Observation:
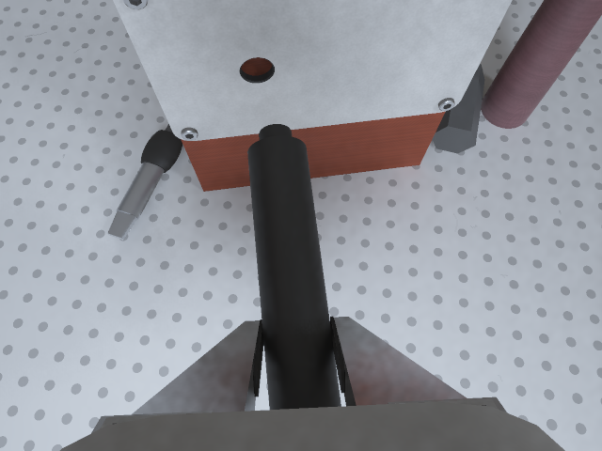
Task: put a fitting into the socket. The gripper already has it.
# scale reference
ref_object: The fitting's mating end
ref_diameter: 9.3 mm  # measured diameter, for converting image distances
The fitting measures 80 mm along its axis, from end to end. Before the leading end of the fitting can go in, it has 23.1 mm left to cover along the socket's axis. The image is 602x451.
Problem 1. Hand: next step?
Tilt the fitting's rear end 4° toward the camera, pivoting on its leading end. Shift the fitting 0.003 m left. Then push it straight in.
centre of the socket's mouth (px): (257, 70)
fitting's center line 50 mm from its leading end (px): (294, 310)
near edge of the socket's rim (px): (255, 58)
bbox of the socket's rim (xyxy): [240, 58, 273, 82]
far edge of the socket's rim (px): (258, 82)
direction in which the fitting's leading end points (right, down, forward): [-0.12, -0.94, 0.32]
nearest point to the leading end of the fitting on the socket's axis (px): (265, 134)
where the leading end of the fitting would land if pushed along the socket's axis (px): (266, 69)
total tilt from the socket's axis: 5°
